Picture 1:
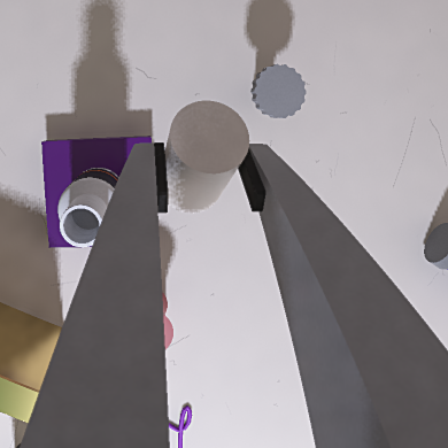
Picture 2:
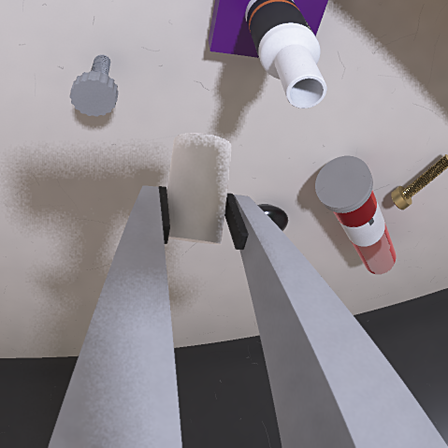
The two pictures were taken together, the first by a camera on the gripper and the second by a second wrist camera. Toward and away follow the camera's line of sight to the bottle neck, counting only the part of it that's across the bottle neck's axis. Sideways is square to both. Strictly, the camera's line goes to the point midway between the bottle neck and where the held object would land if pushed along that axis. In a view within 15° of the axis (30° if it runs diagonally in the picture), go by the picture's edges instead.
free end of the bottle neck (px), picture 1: (81, 226)
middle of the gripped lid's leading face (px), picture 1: (190, 182)
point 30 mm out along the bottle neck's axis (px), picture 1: (63, 259)
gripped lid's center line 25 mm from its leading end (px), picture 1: (208, 139)
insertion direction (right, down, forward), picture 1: [0.00, -0.09, 1.00]
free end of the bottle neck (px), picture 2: (306, 92)
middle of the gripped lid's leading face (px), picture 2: (202, 142)
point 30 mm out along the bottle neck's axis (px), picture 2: (336, 172)
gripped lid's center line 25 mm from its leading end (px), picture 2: (191, 234)
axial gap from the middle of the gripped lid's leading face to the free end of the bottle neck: 11.9 mm
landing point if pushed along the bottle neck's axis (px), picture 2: (200, 114)
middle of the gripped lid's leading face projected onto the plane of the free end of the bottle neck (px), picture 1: (185, 176)
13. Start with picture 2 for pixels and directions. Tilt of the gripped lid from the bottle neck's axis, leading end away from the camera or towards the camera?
towards
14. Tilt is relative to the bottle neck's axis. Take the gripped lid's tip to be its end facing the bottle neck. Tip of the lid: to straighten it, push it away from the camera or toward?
Away
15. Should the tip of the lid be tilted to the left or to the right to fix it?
The tip should be tilted to the left.
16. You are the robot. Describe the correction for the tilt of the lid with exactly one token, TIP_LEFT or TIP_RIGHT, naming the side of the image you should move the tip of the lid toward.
TIP_LEFT
